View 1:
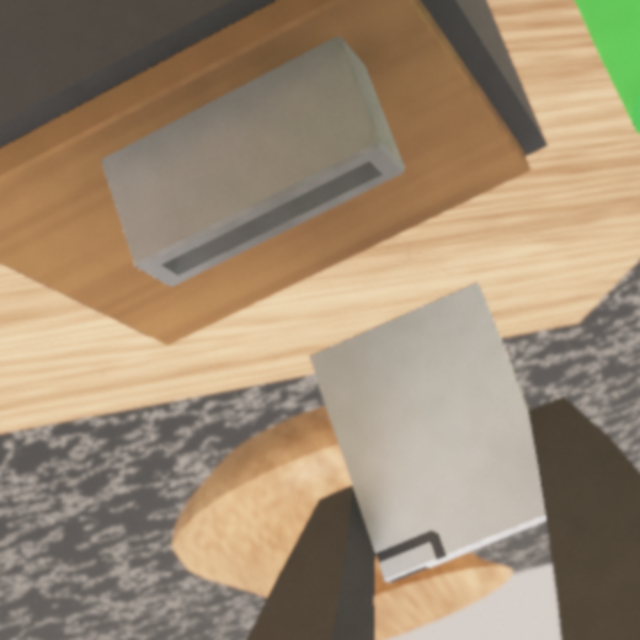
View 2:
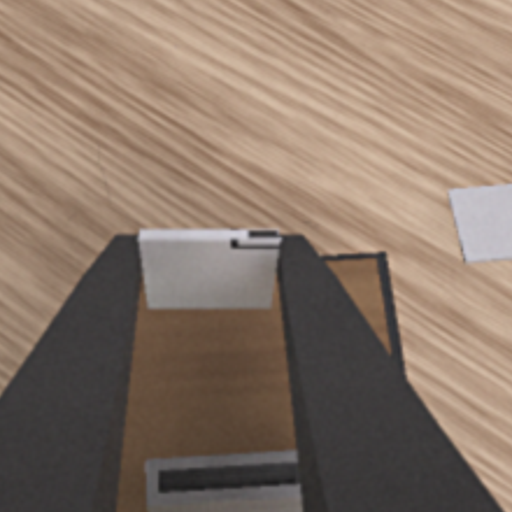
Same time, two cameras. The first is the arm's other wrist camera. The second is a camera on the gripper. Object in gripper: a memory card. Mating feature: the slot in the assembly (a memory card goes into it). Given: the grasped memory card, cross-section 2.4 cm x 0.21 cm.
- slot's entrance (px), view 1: [271, 220]
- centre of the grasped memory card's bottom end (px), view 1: [394, 320]
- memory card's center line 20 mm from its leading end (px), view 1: [444, 459]
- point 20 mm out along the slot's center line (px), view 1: [328, 382]
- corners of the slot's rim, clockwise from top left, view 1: [160, 265], [369, 161], [383, 174], [178, 275]
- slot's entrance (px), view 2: [229, 477]
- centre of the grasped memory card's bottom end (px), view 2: [209, 303]
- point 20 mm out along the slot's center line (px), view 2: [231, 443]
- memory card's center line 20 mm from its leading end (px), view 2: [209, 262]
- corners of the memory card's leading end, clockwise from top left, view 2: [148, 298], [270, 298], [270, 308], [148, 308]
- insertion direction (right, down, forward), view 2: [0.00, 0.52, 0.85]
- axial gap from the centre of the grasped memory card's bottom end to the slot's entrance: 0.0041 m
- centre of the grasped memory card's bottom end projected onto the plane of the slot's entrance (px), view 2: [209, 311]
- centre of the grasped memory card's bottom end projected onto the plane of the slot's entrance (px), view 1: [383, 293]

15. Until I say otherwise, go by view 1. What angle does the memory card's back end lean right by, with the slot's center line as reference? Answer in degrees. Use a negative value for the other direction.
-1

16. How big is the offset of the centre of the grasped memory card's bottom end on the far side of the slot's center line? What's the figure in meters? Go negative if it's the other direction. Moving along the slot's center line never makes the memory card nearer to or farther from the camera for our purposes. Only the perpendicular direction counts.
0.0317

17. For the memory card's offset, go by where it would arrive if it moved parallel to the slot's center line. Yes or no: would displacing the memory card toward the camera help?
Yes

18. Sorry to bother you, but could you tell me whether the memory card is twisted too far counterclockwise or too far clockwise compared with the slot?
Clockwise

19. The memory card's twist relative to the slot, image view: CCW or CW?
CW

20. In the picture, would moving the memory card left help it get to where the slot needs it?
Yes

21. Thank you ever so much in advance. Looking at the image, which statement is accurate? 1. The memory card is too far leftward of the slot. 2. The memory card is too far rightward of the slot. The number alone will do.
2

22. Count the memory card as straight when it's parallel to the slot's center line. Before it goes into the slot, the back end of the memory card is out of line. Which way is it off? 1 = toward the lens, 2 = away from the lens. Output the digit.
1

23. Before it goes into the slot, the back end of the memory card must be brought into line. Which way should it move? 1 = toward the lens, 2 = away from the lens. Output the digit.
2
